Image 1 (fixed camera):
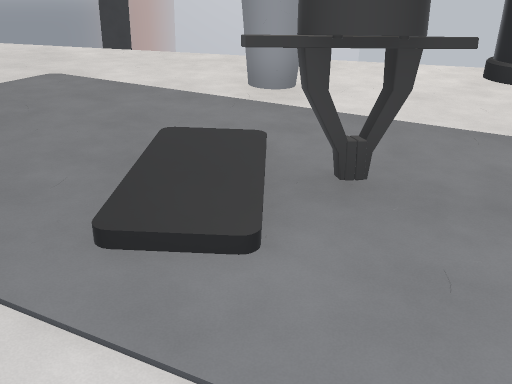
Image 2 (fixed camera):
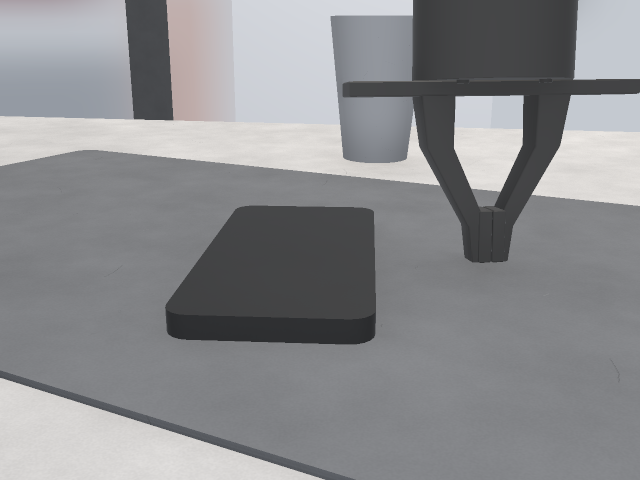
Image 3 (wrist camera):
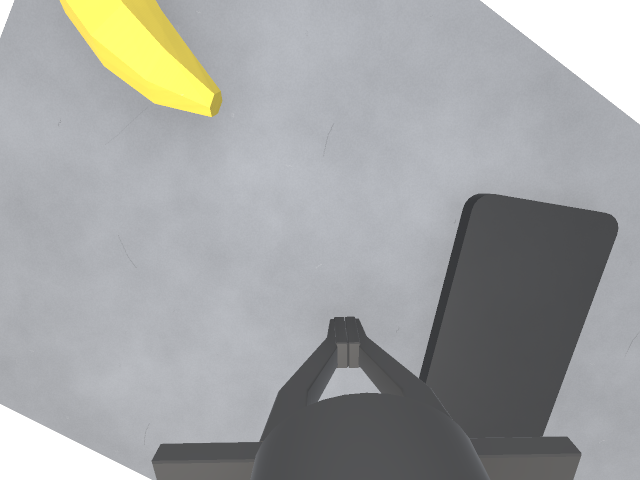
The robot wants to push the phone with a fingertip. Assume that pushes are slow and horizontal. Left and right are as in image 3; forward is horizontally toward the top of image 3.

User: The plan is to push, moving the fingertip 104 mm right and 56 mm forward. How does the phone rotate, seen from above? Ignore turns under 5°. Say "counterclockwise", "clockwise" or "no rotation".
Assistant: clockwise

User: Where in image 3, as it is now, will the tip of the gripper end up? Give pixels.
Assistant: (554, 224)

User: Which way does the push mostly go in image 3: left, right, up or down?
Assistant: right

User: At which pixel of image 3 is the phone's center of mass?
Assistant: (500, 341)
